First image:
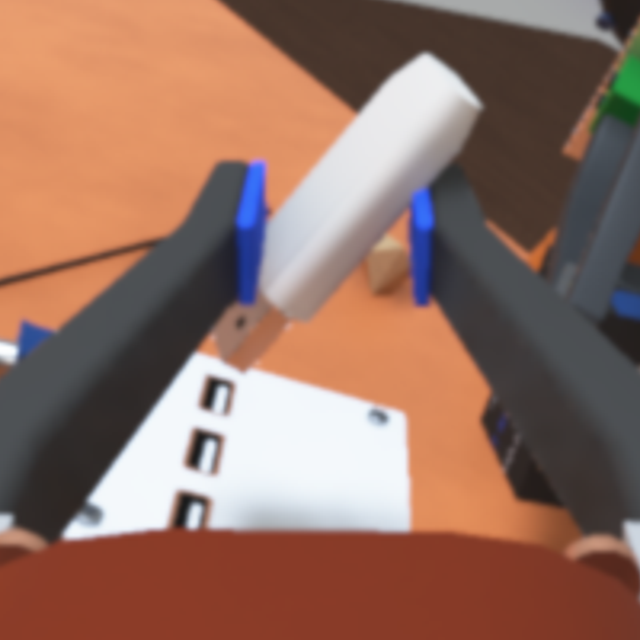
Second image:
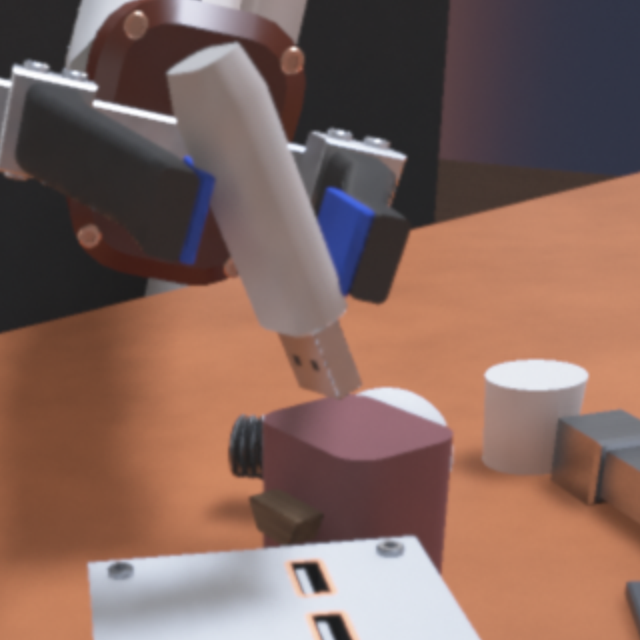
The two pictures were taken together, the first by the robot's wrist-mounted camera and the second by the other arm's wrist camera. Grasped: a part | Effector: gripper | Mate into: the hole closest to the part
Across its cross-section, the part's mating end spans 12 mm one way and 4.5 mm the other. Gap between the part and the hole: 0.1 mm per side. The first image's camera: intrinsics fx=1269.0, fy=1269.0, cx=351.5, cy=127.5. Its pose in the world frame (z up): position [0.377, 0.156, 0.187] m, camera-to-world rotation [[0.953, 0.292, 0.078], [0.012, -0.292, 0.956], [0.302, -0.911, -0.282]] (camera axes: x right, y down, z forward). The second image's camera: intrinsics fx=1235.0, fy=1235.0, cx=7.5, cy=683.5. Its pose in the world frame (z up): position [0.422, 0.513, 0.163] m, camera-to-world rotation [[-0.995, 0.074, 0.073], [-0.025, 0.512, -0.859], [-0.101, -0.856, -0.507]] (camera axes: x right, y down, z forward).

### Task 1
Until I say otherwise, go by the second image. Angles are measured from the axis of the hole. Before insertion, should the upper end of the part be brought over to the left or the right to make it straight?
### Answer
right
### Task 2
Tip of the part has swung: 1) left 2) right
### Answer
2
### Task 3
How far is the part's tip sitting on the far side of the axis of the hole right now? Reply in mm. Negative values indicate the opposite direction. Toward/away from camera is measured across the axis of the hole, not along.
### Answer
3.0
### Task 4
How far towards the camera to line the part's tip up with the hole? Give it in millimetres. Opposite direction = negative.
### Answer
3.0
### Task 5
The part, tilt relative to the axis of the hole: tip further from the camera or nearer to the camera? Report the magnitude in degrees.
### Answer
7 degrees further
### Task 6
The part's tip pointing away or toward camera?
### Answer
away
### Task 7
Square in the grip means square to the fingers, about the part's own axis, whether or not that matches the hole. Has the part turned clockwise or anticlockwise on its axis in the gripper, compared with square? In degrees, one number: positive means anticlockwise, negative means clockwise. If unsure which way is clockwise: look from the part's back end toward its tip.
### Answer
22
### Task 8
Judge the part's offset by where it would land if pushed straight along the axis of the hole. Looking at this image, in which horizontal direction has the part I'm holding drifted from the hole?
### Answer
To the right.
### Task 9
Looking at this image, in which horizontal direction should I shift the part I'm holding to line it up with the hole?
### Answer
To the left.
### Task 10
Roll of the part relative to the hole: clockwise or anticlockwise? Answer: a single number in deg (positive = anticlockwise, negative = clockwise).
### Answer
21
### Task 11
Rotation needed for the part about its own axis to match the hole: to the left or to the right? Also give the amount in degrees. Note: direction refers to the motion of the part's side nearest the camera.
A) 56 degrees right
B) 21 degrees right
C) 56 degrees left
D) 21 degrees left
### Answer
D
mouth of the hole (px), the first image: (189, 517)
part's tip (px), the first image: (224, 345)
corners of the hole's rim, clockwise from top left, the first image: (180, 490), (208, 498), (198, 544), (168, 536)
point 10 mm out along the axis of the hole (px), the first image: (206, 463)
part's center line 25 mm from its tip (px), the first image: (332, 220)
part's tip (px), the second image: (330, 387)
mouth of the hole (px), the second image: (310, 577)
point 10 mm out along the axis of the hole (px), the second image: (311, 521)
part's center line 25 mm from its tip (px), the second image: (272, 238)
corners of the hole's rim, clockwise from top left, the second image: (289, 562), (317, 560), (332, 592), (302, 595)
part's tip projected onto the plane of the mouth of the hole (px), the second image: (325, 569)
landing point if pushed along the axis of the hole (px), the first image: (169, 521)
